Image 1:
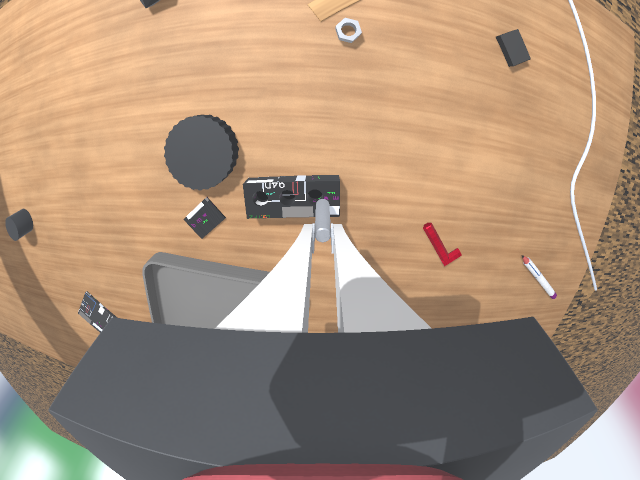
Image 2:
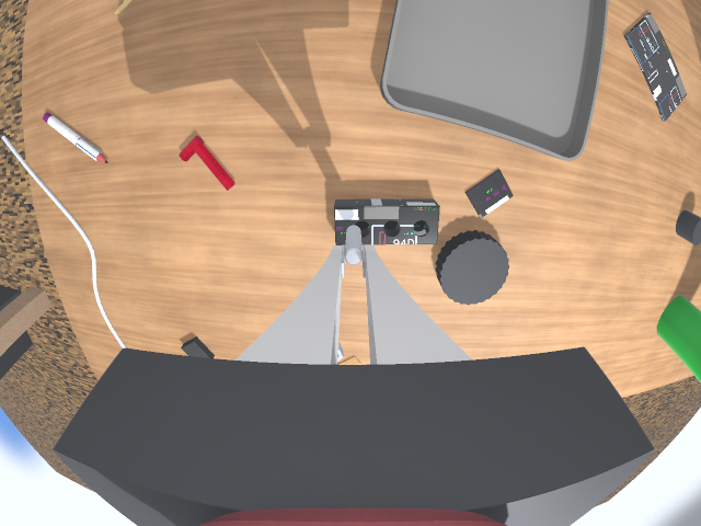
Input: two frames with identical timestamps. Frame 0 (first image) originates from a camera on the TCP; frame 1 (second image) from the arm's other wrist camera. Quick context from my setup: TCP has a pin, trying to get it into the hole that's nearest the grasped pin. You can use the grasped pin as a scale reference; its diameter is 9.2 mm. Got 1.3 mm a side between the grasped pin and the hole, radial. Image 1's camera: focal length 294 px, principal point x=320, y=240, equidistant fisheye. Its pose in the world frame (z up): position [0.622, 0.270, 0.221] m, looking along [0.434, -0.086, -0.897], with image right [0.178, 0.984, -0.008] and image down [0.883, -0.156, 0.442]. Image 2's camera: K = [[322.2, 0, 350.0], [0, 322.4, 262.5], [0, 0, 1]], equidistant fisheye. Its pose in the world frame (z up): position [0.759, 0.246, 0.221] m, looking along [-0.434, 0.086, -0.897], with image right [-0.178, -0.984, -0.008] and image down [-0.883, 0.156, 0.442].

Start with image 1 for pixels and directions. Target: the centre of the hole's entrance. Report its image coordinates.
x=314, y=197
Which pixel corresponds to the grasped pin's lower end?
x=322, y=204
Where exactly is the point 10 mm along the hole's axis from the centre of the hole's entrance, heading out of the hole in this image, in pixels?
x=314, y=201
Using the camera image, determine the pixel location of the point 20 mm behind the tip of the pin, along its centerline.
x=322, y=217
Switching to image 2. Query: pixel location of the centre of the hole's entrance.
x=362, y=229
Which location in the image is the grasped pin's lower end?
x=353, y=231
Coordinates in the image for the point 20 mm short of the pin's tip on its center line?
x=353, y=241
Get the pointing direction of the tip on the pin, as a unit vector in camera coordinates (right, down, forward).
[0.01, -0.38, 0.92]
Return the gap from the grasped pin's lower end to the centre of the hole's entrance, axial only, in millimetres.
10.2
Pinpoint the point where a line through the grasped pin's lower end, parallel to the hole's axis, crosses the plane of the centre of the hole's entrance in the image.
x=353, y=226
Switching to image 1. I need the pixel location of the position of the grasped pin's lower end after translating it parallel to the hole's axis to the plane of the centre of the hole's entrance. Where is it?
x=322, y=199
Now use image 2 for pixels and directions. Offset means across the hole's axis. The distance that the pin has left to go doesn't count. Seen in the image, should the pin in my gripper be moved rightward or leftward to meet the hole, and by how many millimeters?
Rightward, 5.5 mm
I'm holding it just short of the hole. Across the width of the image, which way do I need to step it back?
To the right.
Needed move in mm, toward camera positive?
-2.3 mm
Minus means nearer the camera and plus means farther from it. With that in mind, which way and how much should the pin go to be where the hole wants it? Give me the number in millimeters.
+2.3 mm
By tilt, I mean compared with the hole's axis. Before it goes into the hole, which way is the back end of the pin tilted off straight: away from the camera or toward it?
The back end is tilted 4° toward the camera.
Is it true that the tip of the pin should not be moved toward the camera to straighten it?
No
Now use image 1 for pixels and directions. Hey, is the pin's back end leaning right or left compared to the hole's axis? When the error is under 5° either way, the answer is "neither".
neither
